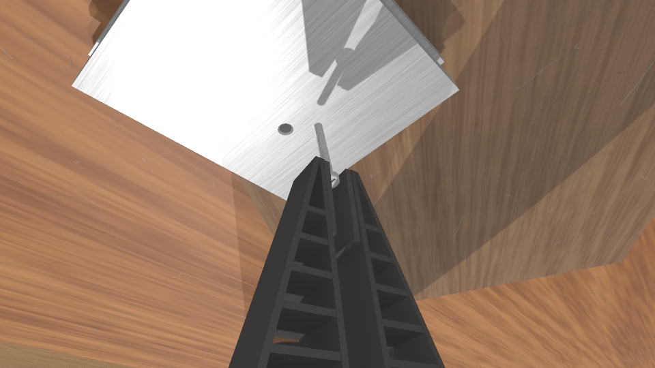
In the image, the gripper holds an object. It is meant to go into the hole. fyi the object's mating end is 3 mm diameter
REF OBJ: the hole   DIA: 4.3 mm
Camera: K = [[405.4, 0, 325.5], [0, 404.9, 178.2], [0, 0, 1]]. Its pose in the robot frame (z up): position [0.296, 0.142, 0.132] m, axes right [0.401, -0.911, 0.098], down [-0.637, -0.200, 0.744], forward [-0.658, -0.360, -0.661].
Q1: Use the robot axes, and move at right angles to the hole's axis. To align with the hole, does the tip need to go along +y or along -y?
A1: +y
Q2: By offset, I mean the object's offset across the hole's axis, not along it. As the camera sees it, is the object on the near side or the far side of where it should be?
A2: the near side
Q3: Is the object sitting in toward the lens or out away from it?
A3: in
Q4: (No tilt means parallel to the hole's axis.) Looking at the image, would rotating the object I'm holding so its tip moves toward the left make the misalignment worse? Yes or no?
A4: Yes
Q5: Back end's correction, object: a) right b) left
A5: b
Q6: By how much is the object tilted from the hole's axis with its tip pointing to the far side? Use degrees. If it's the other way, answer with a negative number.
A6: 3
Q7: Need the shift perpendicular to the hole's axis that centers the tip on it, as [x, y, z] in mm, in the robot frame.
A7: [-10.7, 7.3, 0.0]
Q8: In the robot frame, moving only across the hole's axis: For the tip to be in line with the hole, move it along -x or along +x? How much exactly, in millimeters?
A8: 10.7 mm -x
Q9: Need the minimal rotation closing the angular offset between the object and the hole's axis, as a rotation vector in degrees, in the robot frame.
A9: [-1, -4, 0]
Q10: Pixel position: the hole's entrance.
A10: [285, 129]
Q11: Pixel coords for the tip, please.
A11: [317, 125]
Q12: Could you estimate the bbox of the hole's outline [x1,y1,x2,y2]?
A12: [279, 124, 291, 133]
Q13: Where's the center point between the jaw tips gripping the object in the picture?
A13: [325, 176]
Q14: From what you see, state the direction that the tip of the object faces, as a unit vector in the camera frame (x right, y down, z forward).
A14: [-0.15, -0.70, 0.70]
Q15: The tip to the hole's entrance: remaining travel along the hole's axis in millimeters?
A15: 7.1 mm
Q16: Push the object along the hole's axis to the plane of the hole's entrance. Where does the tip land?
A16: [316, 112]
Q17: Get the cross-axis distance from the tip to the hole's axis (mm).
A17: 12.9
